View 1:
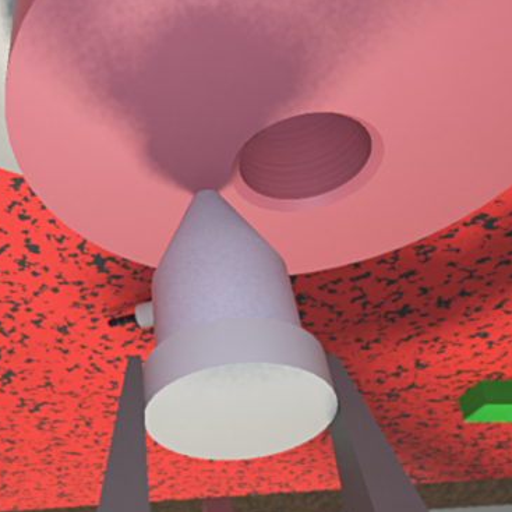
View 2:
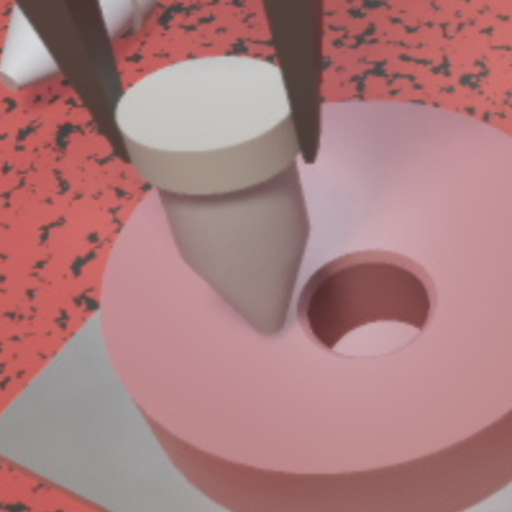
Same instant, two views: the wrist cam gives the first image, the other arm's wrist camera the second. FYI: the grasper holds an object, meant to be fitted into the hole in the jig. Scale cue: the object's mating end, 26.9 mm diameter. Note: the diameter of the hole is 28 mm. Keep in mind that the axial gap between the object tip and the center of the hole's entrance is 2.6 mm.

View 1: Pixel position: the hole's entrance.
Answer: (305, 166)

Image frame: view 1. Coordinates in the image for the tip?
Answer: (206, 201)

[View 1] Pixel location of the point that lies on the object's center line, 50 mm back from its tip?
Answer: (236, 397)

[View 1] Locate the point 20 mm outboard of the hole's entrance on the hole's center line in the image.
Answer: (322, 243)

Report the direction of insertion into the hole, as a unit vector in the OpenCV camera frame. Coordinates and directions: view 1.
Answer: [-0.01, -0.84, 0.55]

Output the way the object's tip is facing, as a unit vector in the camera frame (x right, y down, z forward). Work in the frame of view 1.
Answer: [-0.01, -0.74, 0.67]

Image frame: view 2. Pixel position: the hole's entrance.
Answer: (367, 302)

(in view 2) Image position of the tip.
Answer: (269, 324)

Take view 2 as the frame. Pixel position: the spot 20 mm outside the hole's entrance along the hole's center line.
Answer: (352, 240)

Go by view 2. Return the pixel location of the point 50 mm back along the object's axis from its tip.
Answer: (212, 120)

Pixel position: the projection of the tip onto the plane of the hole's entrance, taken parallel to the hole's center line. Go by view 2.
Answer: (272, 331)

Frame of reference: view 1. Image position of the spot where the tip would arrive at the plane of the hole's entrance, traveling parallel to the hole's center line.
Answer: (205, 192)

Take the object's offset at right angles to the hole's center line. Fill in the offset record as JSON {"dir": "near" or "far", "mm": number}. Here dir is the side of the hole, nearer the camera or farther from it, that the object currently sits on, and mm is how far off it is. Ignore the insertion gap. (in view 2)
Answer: {"dir": "near", "mm": 0.8}

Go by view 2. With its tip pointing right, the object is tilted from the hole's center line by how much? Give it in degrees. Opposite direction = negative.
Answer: -3

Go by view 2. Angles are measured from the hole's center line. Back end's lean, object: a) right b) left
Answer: a

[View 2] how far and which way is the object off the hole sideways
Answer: 22.2 mm left

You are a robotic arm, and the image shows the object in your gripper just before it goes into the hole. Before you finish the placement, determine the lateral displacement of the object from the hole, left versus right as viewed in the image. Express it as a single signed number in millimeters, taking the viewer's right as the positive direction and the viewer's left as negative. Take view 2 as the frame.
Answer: -22.2 mm

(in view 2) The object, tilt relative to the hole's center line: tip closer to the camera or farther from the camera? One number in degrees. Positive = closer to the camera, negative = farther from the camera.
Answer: +9

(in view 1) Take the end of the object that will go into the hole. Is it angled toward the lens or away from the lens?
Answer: Away from the lens

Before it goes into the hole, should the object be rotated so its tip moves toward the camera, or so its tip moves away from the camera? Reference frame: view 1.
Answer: It should be rotated so its tip moves toward the camera.
